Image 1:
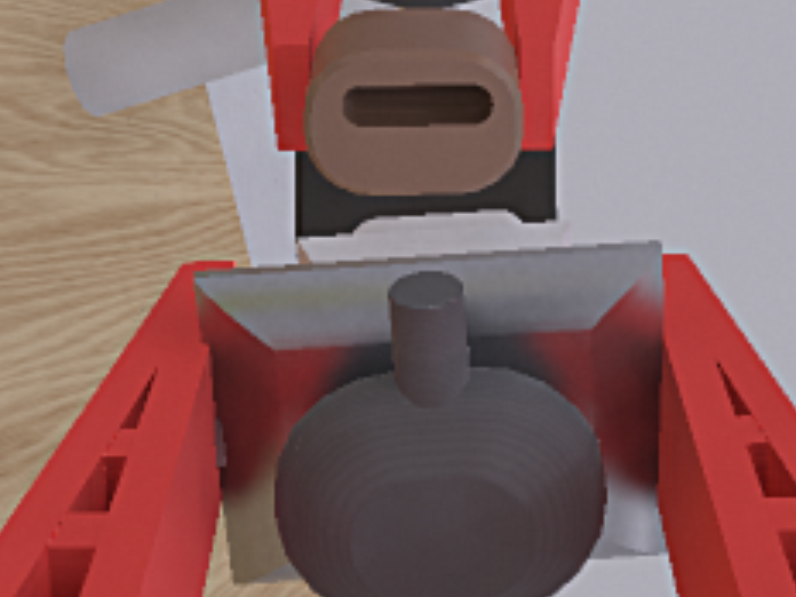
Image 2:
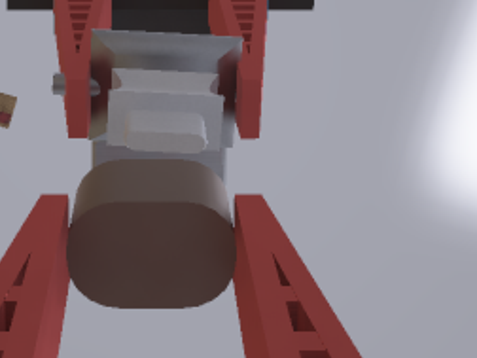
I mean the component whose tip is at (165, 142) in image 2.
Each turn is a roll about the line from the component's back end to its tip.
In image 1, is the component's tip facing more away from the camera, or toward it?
Away
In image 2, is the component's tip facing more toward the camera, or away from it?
Toward
